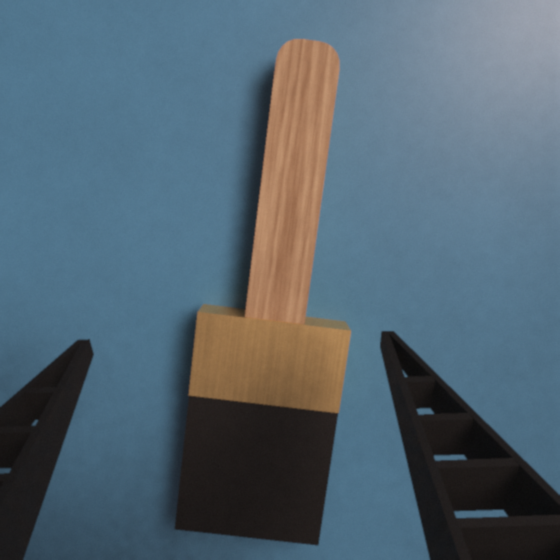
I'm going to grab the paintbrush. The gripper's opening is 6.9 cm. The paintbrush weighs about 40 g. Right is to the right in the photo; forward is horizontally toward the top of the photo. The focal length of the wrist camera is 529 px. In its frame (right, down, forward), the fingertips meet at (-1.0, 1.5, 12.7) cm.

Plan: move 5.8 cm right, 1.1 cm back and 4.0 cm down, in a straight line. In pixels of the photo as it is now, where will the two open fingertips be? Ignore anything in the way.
(319, 344) and (535, 338)

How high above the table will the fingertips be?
0.4 cm

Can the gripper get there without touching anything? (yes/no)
no

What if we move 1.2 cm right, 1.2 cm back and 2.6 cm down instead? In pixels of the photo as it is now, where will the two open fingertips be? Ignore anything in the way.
(167, 361) and (403, 355)

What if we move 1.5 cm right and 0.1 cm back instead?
(153, 351) and (440, 343)

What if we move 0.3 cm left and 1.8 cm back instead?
(81, 417) and (364, 408)

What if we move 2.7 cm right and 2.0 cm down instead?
(214, 327) and (462, 320)

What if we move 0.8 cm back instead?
(93, 377) and (379, 369)
